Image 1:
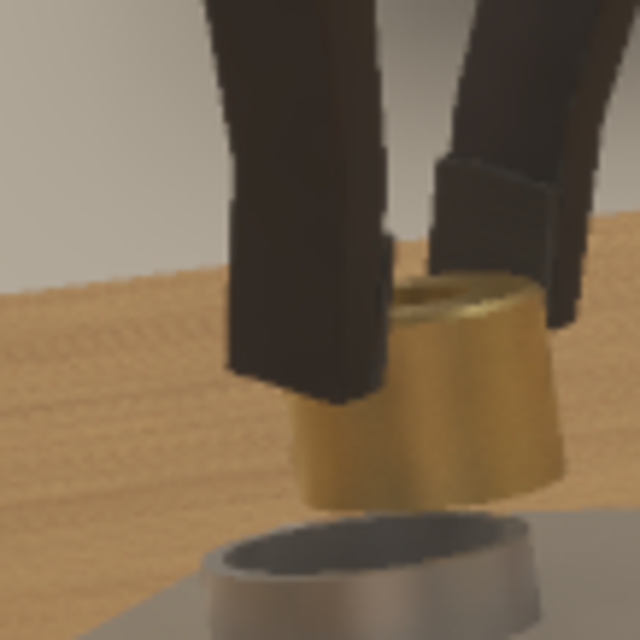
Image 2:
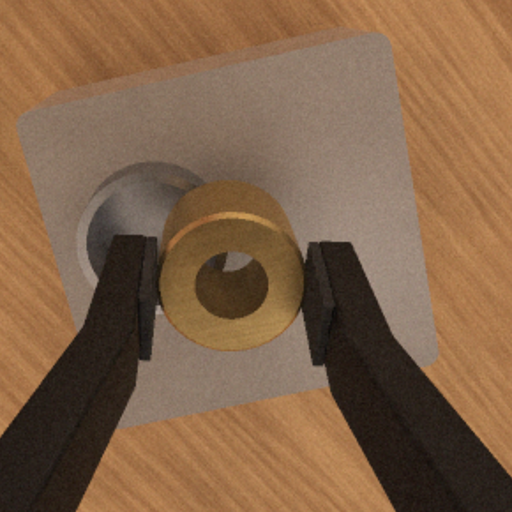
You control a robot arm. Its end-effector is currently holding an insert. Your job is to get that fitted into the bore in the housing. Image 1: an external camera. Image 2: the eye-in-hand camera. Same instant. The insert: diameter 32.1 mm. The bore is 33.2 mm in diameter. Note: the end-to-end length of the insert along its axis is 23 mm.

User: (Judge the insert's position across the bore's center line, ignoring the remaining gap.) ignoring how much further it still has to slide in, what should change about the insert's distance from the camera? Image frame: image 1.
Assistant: make it closer
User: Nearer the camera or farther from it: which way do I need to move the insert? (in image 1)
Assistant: Nearer the camera.
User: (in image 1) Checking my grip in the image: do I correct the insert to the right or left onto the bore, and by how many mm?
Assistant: Left, 9 mm
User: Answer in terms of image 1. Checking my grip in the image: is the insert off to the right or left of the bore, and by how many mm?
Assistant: Right, 9 mm
